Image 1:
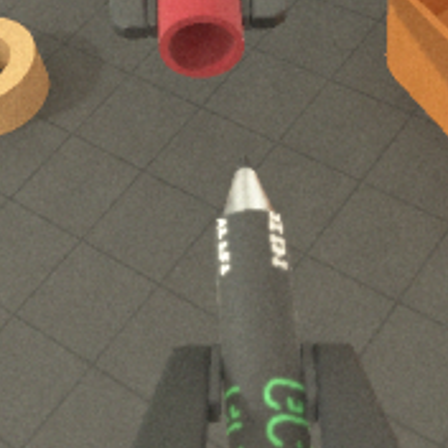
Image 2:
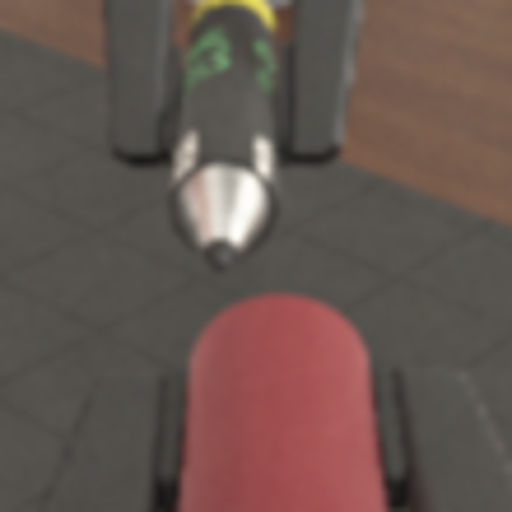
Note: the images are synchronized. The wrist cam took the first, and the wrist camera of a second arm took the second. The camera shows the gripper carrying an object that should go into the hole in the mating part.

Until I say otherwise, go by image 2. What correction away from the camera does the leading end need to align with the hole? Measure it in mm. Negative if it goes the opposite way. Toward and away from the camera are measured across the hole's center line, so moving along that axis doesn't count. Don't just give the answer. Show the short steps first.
Image 2: leading end at x=219, y=267, hole at x=279, y=374
Image 1: leading end at x=243, y=157, hole at x=201, y=47
Let g be the gap along the axis, d the offset away from image 2's camera, and s the offset to the right in image 2
s ≈ -6.7 mm
In image 2 it looks 12.9 mm out along the axis: 0.5 g - 0.86 d - 0.04 s = 12.9
In image 1 it looks 21.5 mm out along the axis: 0.71 g + 0.7 d + 0.05 s = 21.5
Solving: g = 28.8 mm, d = 2.0 mm
Answer: -2.0
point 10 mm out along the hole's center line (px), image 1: x=204, y=83
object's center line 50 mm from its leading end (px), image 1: x=264, y=387
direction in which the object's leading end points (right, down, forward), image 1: [-0.07, -0.89, 0.46]
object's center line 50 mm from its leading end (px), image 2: x=227, y=117
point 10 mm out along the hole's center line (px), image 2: x=278, y=327
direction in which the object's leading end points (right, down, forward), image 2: [-0.01, 0.48, -0.88]
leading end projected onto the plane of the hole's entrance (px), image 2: x=213, y=390
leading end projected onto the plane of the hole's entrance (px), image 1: x=233, y=51
